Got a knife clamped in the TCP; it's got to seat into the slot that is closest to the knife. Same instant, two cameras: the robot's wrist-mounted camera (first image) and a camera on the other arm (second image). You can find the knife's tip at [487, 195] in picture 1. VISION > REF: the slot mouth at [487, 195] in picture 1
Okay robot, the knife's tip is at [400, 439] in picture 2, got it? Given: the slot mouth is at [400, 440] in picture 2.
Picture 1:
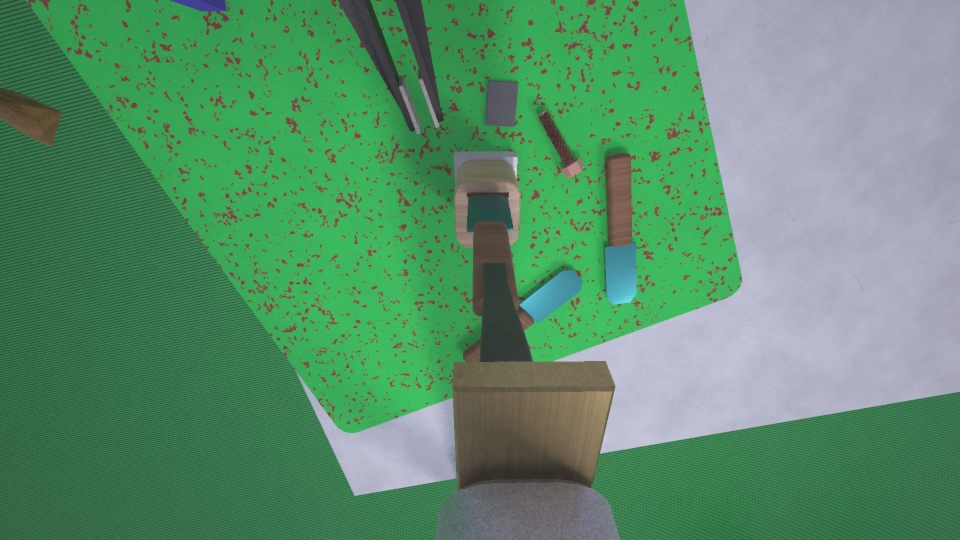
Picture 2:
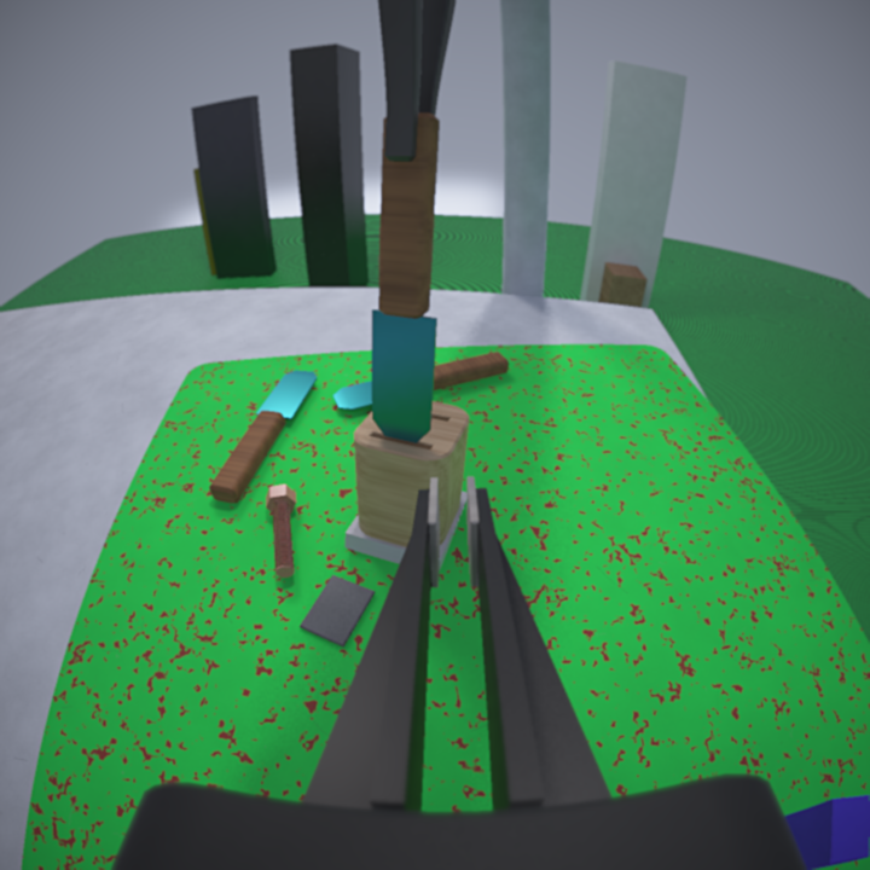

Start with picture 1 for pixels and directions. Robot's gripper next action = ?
It's lined up and straight, so guide it straight in.
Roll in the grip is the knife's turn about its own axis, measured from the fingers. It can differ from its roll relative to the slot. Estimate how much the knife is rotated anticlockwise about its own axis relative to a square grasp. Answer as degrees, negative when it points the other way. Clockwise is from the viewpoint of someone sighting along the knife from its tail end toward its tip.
0
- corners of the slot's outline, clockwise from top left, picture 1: [466, 192], [508, 192], [508, 197], [466, 197]
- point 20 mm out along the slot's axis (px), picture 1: [488, 205]
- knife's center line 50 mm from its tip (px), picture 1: [489, 223]
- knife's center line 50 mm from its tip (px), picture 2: [403, 335]
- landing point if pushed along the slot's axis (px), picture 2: [400, 440]
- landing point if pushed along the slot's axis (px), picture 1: [487, 195]
